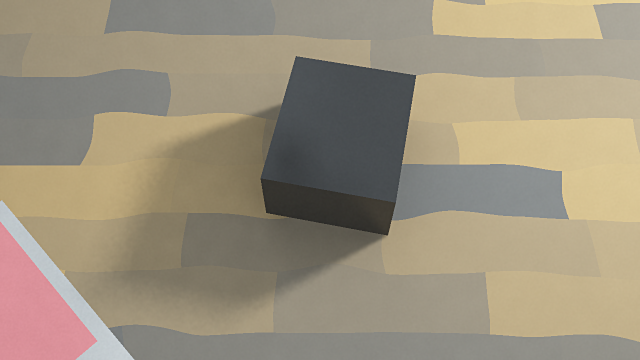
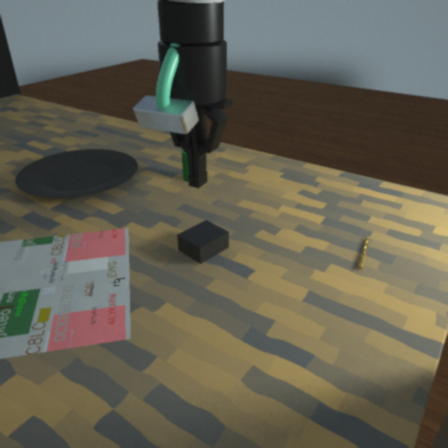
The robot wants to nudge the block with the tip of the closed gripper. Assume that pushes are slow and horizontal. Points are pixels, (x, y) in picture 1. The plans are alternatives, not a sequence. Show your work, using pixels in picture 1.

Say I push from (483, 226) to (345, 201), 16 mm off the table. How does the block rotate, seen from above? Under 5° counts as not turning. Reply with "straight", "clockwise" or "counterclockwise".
Center of mass: (341, 144)
Looking along the push, its line passes 24 mm left of the center of mass.
Pushing on the left turns it clockwise.
Answer: clockwise

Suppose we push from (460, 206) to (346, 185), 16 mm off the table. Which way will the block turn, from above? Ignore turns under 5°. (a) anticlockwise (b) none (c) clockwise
Center of mass: (341, 144)
Looking along the push, its line passes 18 mm left of the center of mass.
Pushing on the left turns it clockwise.
Answer: c

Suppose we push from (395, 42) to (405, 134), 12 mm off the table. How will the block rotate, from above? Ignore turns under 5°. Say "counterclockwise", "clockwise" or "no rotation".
Center of mass: (341, 144)
Looking along the push, its line passes 23 mm left of the center of mass.
Pushing on the left turns it clockwise.
Answer: clockwise

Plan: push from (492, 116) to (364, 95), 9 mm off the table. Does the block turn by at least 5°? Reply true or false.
Center of mass: (341, 144)
Looking along the push, its line passes 24 mm right of the center of mass.
Pushing on the right turns it counterclockwise.
Answer: true

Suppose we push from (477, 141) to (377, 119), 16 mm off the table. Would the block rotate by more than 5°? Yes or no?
Center of mass: (341, 144)
Looking along the push, its line passes 11 mm right of the center of mass.
Pushing on the right turns it counterclockwise.
Answer: Yes

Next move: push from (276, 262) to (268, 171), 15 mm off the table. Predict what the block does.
Center of mass: (341, 144)
Looking along the push, its line passes 26 mm left of the center of mass.
Pushing on the left turns it clockwise.
Answer: It slides, and turns clockwise by about 25° (seen from above).
